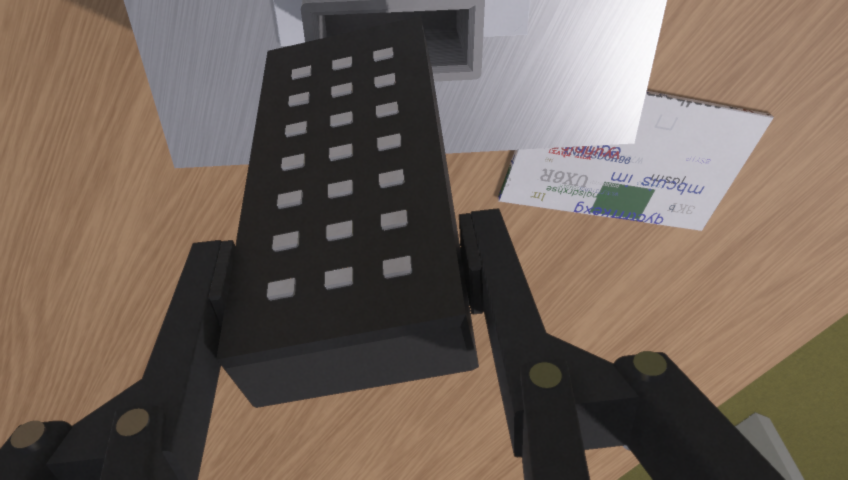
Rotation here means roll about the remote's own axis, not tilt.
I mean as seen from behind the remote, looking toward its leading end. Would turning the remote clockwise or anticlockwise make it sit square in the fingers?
Clockwise

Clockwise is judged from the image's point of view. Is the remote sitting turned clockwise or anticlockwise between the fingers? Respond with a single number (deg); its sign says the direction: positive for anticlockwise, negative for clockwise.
7

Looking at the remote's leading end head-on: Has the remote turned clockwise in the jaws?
Yes

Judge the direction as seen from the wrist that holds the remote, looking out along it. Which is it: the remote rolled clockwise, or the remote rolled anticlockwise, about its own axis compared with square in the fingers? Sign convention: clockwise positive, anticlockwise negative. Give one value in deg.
-7
